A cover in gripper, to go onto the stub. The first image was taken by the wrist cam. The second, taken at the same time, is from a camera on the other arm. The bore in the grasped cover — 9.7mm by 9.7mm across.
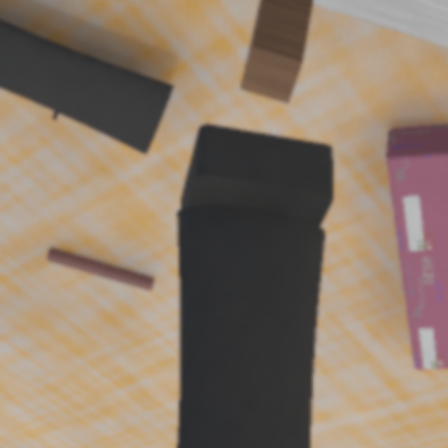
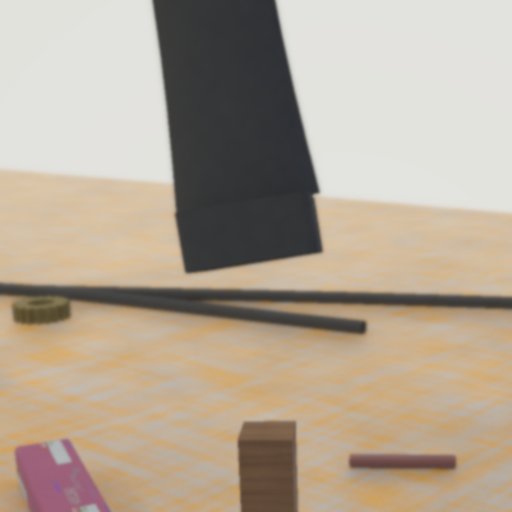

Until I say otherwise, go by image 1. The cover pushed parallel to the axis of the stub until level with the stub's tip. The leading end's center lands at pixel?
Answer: [276, 58]

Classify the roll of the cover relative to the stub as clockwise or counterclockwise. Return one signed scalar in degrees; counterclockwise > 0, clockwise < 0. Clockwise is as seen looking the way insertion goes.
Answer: 1

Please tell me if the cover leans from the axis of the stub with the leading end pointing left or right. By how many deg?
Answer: left, 8°

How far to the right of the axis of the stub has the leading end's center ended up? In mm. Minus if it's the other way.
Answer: 0

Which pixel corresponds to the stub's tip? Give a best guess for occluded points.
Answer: [270, 76]

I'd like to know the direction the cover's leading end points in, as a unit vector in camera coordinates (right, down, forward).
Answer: [0.02, -0.92, 0.38]

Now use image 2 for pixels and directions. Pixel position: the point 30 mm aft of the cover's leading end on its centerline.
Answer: [224, 66]

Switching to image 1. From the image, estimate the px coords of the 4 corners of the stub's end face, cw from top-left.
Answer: [251, 46], [302, 62], [288, 104], [239, 89]

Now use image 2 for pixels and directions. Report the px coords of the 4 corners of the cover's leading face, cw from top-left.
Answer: [183, 274], [318, 252], [324, 252], [205, 272]

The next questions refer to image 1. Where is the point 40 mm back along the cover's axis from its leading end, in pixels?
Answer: [246, 416]

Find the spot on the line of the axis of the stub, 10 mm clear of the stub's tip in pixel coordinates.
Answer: [263, 113]

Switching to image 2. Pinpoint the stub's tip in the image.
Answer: [267, 430]

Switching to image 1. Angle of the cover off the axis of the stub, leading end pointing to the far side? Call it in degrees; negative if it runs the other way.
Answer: -11

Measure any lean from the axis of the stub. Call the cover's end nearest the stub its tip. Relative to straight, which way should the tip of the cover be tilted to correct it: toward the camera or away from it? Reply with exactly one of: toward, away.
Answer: away

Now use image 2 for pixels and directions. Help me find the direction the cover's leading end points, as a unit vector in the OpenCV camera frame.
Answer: [0.16, 0.98, 0.11]

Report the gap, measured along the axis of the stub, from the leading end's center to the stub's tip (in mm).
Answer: 29 mm

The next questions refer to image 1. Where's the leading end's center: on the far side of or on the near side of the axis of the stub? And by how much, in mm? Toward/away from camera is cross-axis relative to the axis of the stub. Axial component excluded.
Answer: near side, 4 mm

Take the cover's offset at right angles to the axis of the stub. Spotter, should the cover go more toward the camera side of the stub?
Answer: No

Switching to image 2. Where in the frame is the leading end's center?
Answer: [258, 263]

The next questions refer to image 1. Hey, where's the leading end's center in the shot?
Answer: [254, 174]

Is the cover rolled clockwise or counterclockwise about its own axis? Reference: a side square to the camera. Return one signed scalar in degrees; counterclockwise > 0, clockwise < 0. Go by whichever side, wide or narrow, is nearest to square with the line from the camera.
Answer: -11

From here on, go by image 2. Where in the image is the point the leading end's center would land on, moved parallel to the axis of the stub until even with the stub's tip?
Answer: [264, 438]
